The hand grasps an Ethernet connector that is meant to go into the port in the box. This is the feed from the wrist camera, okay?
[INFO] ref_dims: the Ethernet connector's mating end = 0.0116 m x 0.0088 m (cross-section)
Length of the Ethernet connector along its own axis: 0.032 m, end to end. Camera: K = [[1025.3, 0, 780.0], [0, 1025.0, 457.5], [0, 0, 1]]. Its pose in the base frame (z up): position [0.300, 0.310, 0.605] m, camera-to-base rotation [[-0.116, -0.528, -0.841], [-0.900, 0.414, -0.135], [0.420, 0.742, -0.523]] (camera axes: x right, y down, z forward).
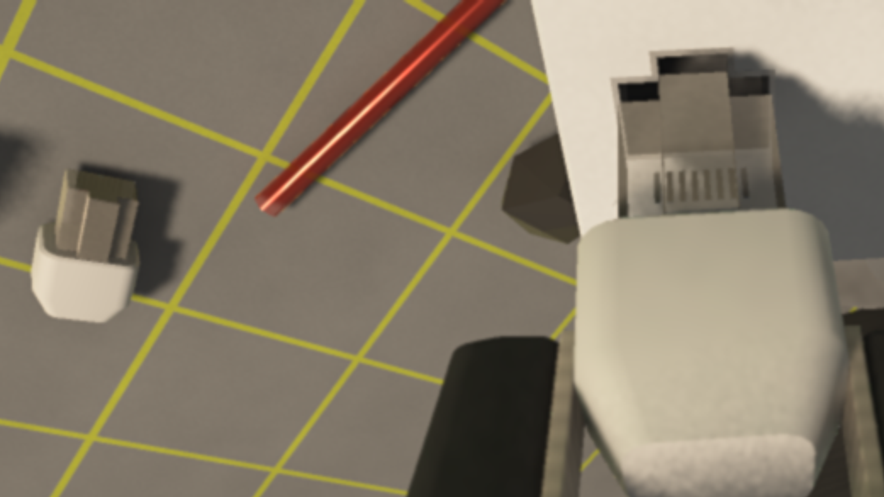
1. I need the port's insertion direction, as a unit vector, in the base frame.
[-0.02, -0.34, -0.94]
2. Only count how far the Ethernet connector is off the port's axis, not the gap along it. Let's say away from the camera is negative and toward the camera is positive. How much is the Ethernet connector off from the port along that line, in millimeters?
+2 mm
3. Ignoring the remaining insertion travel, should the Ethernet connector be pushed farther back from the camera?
Yes.
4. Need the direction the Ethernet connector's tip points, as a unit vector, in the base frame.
[-0.02, -0.34, -0.94]
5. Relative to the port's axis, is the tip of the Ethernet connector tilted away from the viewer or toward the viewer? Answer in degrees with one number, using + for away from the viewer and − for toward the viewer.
0
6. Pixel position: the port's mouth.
(696, 116)
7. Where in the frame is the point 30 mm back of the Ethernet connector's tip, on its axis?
(718, 447)
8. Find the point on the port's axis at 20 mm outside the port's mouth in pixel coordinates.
(708, 293)
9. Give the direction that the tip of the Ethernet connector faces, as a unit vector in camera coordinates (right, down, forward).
[-0.09, -0.83, 0.56]
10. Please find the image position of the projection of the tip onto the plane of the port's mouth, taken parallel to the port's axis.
(694, 90)
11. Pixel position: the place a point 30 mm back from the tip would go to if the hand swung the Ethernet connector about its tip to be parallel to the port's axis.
(718, 447)
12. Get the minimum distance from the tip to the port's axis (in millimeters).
2 mm
